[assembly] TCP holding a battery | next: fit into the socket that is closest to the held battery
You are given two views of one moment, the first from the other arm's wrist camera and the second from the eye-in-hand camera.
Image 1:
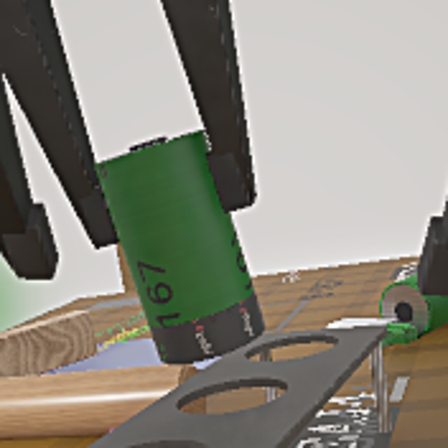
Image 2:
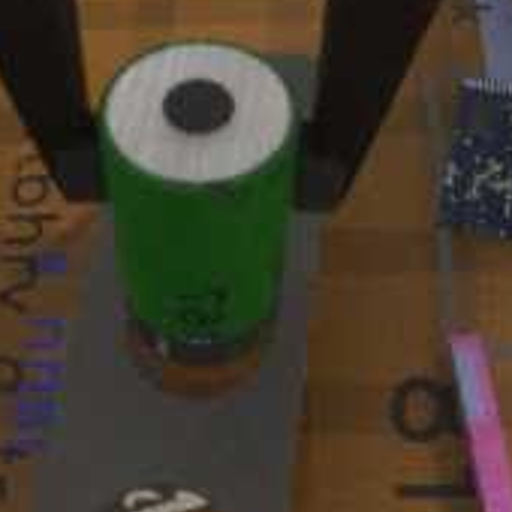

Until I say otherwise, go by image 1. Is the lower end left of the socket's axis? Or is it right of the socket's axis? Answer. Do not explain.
left

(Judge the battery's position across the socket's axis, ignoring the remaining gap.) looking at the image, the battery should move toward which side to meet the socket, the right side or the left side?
the right side

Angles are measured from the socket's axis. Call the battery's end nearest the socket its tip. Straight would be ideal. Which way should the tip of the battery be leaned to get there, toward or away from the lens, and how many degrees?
Toward the lens, 3°

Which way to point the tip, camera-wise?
Toward the camera.

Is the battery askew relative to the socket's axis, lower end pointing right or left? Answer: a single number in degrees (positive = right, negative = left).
8

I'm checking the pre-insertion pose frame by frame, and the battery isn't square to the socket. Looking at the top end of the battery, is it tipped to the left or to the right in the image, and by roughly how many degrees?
To the left, about 8°

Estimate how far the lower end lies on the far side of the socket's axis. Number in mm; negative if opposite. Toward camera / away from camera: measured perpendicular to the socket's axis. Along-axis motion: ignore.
1

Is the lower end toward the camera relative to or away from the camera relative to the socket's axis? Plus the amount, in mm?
away, 1 mm
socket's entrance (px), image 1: [232, 395]
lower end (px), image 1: [213, 343]
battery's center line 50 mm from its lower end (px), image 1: [160, 182]
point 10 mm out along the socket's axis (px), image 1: [226, 363]
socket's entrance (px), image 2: [198, 328]
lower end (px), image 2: [202, 299]
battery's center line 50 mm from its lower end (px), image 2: [199, 151]
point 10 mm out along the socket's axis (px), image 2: [192, 310]
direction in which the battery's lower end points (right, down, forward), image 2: [0.00, 0.58, 0.81]
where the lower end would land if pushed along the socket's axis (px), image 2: [211, 328]
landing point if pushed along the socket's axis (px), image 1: [222, 395]
